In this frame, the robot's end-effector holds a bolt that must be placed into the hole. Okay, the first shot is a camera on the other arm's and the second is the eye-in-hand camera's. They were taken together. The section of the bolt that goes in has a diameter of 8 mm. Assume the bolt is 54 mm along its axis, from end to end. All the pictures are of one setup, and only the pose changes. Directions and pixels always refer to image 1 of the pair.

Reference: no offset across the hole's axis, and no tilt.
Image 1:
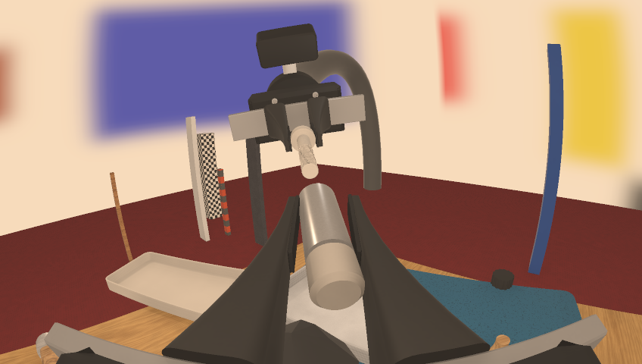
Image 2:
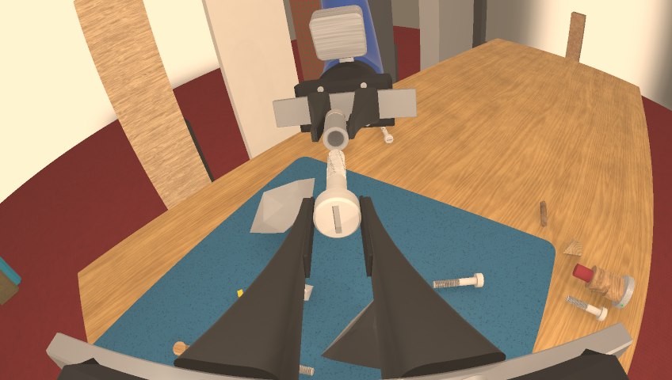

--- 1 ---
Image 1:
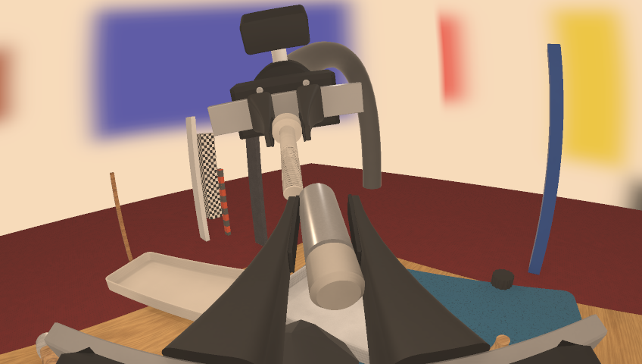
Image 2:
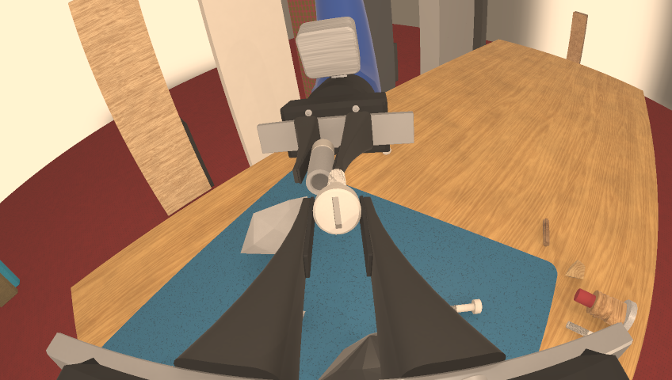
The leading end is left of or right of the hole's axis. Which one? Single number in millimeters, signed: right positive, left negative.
-8.2
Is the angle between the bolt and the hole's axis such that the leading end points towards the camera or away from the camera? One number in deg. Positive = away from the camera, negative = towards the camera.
14
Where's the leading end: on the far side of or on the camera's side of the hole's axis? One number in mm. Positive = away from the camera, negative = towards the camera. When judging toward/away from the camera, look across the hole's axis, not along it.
-3.6

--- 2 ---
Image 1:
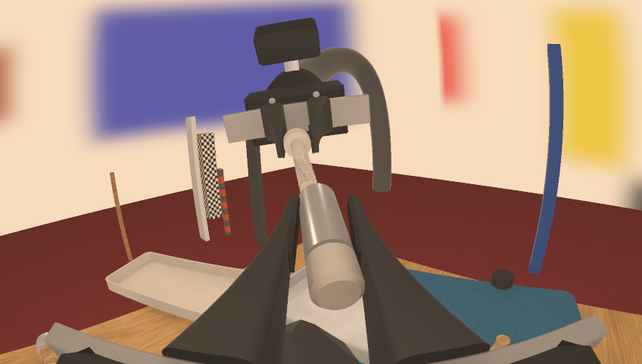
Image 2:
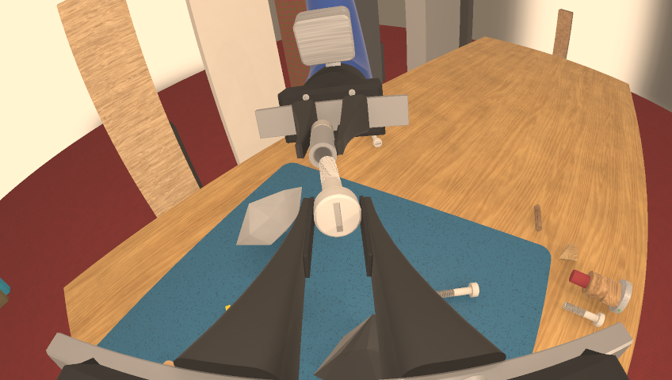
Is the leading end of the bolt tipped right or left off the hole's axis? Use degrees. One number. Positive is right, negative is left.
2
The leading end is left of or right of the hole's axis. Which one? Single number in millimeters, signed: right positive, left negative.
-1.9
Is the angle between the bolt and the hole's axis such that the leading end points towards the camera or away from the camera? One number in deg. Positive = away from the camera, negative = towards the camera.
5
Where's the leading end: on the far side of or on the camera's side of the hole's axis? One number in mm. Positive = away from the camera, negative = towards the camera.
0.1

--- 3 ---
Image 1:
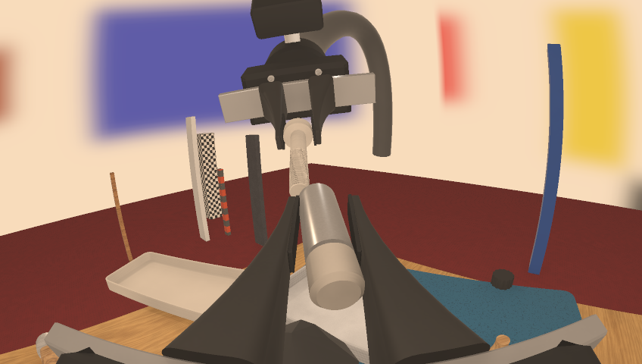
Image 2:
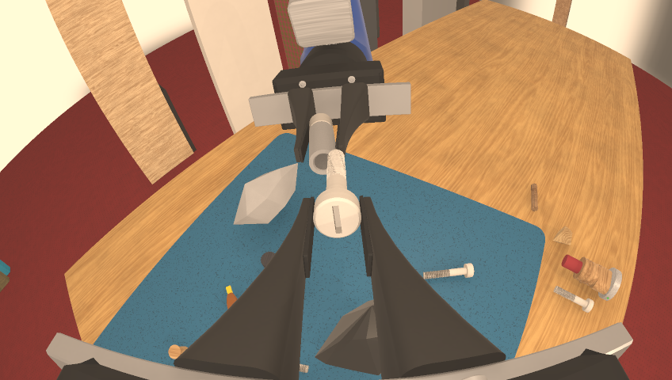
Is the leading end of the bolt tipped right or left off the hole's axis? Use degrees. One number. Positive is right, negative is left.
-4
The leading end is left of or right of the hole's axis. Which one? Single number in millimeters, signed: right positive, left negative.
-5.8
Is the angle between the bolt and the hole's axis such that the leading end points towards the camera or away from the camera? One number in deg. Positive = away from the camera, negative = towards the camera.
9
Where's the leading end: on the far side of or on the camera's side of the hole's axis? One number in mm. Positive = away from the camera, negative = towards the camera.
-3.8

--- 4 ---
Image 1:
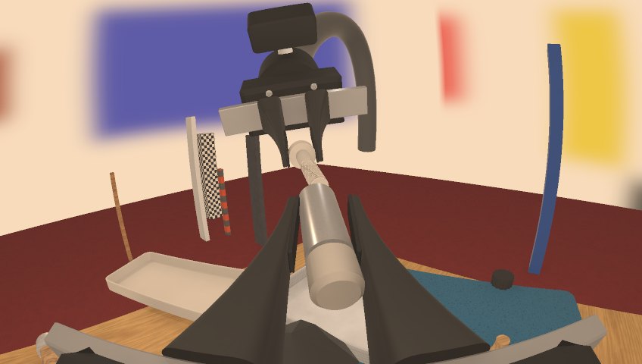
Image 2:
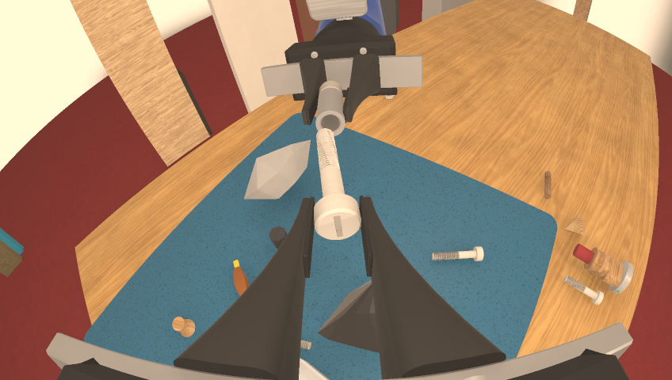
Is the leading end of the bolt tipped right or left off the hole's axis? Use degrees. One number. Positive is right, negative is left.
6
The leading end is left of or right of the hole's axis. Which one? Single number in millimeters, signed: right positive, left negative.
2.5
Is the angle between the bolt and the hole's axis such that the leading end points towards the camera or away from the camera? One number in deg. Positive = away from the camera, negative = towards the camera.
-4
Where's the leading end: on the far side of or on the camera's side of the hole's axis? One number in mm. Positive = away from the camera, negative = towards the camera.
0.6
